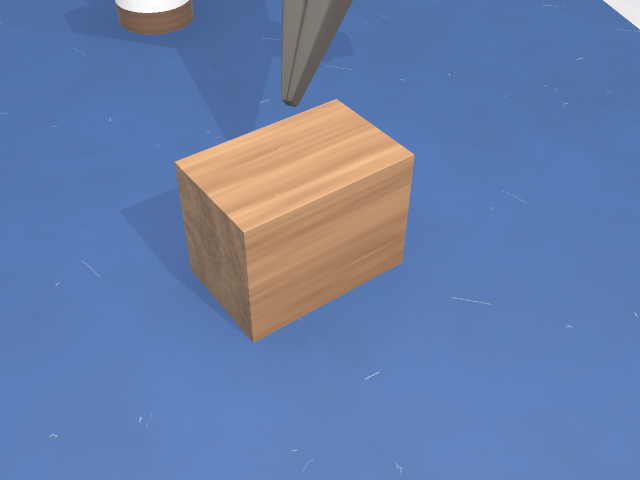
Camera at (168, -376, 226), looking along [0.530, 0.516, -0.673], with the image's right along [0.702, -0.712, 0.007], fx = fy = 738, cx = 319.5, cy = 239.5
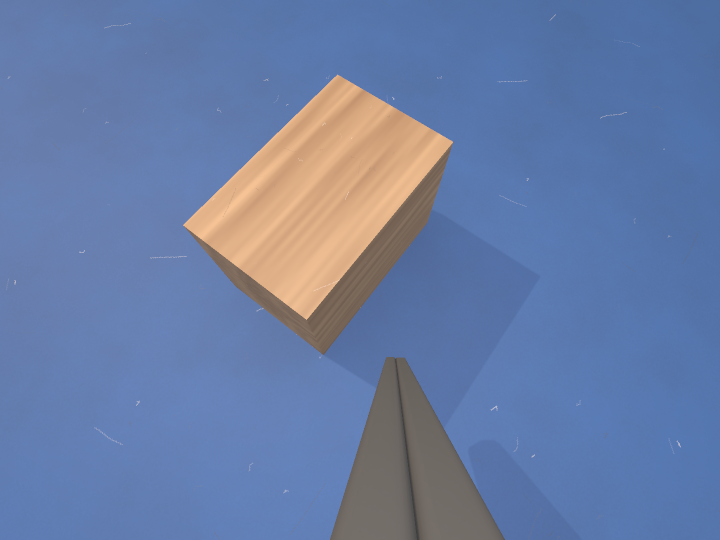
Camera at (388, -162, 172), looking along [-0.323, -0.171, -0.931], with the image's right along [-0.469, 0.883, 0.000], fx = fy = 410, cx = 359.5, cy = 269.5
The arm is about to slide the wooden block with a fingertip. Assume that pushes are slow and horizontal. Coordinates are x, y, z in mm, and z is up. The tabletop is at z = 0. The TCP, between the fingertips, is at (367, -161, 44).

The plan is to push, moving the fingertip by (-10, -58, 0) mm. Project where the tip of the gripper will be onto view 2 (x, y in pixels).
(251, 261)

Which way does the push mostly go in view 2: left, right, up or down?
left

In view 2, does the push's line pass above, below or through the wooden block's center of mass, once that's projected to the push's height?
Below it

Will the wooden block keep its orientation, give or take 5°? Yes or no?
No

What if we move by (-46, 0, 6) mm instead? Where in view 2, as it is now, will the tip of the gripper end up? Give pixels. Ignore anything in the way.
(457, 240)

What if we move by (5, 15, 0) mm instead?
(432, 407)

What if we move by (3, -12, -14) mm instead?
(355, 365)

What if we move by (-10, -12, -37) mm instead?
(371, 346)
